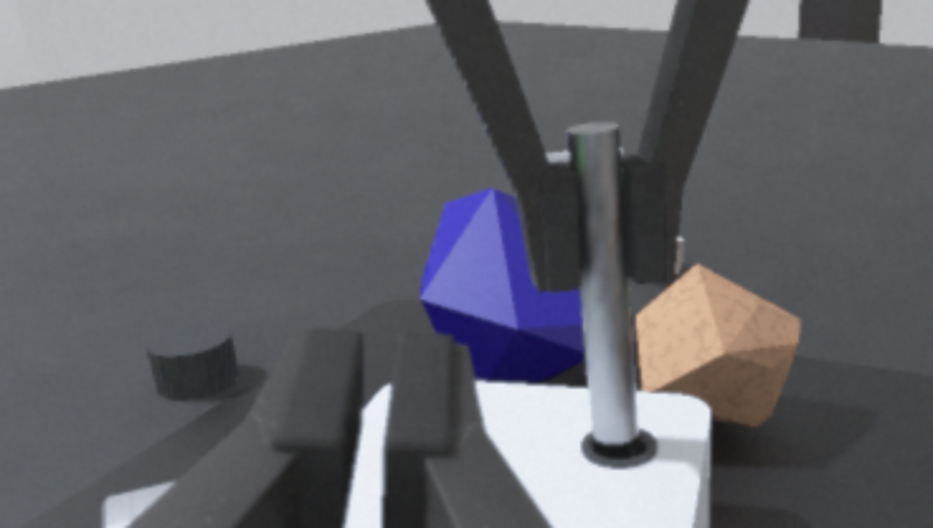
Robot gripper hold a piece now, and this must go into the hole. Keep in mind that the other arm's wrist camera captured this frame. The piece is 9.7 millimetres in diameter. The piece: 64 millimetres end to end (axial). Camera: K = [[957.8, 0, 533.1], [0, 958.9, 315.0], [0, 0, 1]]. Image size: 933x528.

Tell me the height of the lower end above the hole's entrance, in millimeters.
2.3

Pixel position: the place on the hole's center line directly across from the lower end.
[618, 434]

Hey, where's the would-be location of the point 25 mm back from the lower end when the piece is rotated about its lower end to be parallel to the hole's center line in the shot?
[612, 322]

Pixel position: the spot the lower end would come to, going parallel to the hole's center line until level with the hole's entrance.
[615, 441]

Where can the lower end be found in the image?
[615, 431]

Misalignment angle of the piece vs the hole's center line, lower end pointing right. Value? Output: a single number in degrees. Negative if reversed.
+2.3

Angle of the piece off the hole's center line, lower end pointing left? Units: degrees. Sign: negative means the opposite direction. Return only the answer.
-2.3

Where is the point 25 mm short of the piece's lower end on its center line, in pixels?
[607, 322]

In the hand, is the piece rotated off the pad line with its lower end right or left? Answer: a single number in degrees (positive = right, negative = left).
+2.4

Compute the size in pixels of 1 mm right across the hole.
4.8

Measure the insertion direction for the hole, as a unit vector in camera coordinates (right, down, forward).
[0.06, 0.92, 0.39]
